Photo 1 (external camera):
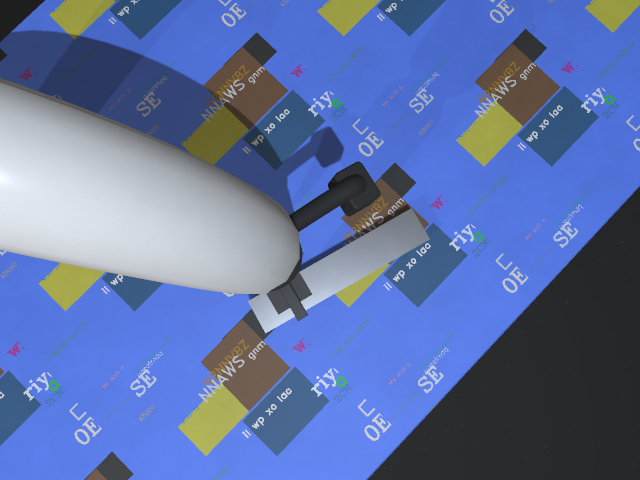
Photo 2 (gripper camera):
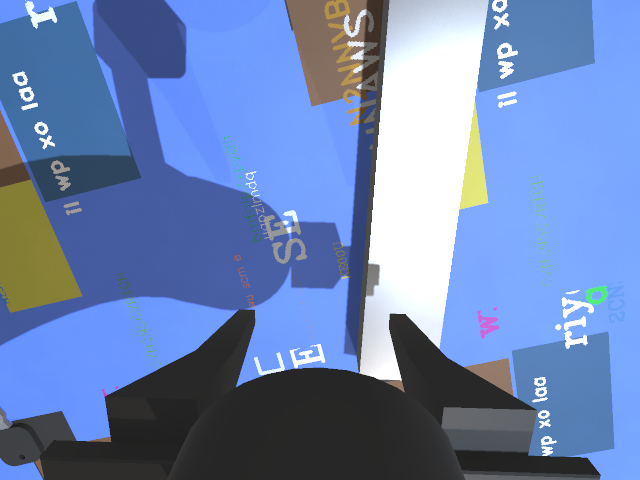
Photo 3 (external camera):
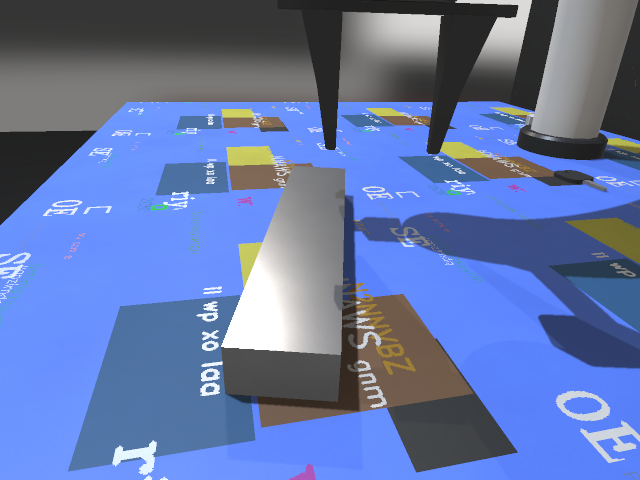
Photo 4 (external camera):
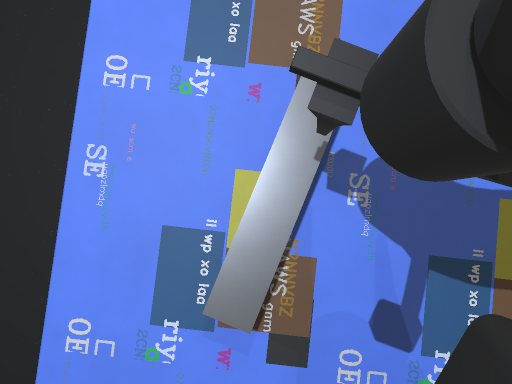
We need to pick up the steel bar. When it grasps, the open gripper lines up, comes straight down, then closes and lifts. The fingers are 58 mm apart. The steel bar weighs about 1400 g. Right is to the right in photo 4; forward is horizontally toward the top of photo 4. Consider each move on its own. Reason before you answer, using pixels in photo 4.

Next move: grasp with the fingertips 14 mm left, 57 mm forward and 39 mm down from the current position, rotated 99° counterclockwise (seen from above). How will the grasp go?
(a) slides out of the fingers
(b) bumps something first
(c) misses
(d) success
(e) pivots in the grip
Open fingertips: (323, 121) and (337, 55)
Their height above the table: 9 mm
Way in: a finger hits the steel bar at (329, 124).
Answer: b

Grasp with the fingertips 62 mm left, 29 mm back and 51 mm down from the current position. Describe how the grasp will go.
Open fingertips: (242, 179) and (304, 204)
Their height above the table: -3 mm
Way in: a finger hits the table at (243, 176).
Answer: A finger hits the table on the way in.

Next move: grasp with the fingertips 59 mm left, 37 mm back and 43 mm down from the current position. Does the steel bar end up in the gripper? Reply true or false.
Open fingertips: (244, 188) and (309, 213)
Their height above the table: 5 mm
Way in: clear.
The fingers overlap it by 16 mm from their tips.
Width at the pads: 39 mm
Once gripped, the pads press on it head-on.
Weight: about 1400 g
Center of mass: (276, 198), 1 mm horizontally from the middle of where it's gripped
The pads can hold that.
Answer: true
